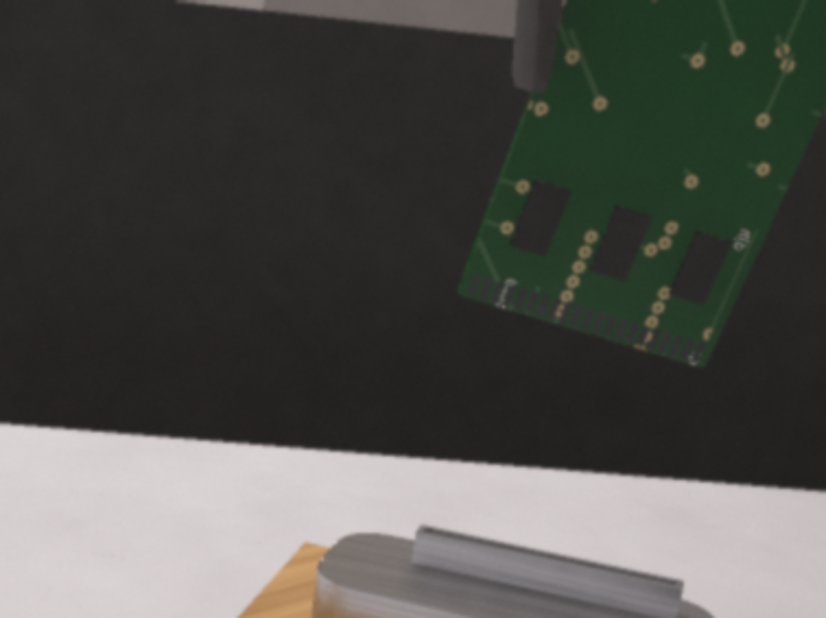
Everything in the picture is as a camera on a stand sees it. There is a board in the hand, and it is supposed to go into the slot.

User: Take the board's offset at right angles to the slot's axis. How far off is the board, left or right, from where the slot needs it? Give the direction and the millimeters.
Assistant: 1.5 mm left
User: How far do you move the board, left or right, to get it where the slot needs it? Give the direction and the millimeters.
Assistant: 1.5 mm right
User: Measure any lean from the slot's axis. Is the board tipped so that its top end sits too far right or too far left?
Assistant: right
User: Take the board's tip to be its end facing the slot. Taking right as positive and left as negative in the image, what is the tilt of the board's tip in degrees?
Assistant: -11.6°
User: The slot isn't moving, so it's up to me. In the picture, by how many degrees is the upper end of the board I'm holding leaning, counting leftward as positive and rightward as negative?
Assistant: -11.6°
